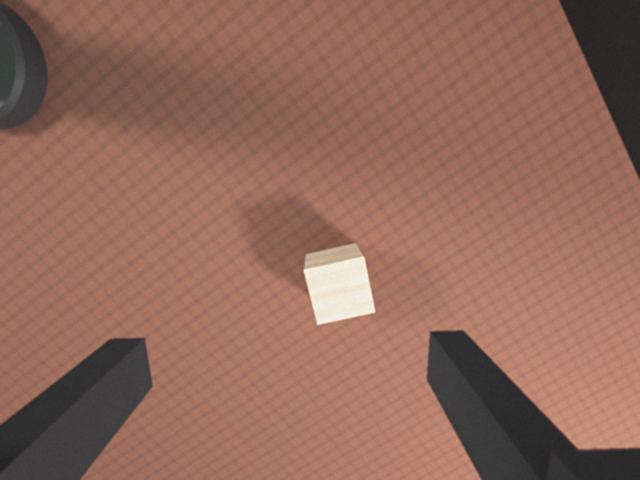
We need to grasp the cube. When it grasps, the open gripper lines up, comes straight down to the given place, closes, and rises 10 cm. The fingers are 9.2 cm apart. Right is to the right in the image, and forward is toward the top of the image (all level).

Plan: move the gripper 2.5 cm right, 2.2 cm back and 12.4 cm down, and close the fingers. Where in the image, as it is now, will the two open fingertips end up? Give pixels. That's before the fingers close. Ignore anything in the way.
[277, 285] and [396, 283]

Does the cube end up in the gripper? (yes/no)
yes
